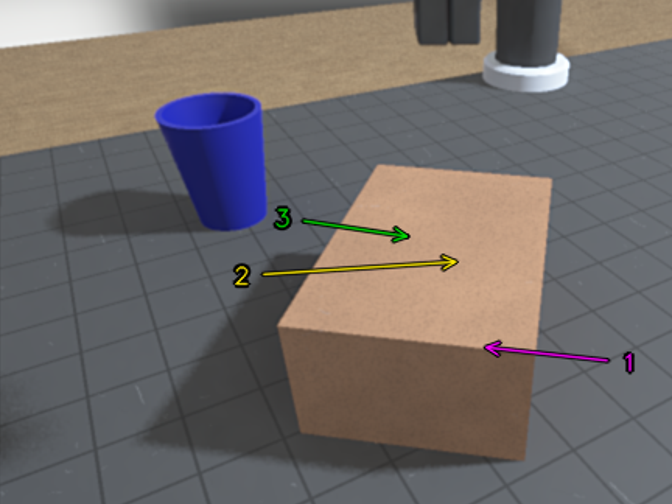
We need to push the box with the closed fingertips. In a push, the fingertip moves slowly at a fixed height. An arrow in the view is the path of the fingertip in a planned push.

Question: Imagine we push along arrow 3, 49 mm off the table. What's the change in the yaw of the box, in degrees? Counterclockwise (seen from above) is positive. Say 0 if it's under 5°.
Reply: -10
